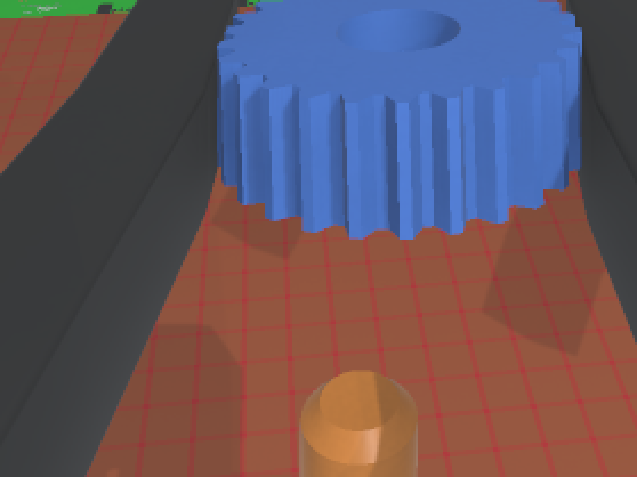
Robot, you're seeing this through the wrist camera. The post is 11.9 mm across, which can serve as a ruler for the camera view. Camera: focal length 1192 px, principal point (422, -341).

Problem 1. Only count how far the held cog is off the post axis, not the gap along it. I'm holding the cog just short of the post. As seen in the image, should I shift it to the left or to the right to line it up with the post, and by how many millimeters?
To the left, 4 mm

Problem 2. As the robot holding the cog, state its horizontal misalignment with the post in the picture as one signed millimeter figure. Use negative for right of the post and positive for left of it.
-4 mm

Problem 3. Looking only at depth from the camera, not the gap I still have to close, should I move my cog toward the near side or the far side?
Toward the far side.

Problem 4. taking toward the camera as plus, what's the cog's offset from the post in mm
+1 mm

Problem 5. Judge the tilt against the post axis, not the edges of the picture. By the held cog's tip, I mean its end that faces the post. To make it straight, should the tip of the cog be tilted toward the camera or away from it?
The tip should be tilted 7° away from the camera.

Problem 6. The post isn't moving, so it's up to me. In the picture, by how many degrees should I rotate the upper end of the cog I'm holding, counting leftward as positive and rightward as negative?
-2°

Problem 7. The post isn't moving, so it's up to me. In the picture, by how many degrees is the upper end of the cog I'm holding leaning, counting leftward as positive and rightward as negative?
2°

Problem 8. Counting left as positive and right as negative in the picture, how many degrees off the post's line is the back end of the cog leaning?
2°
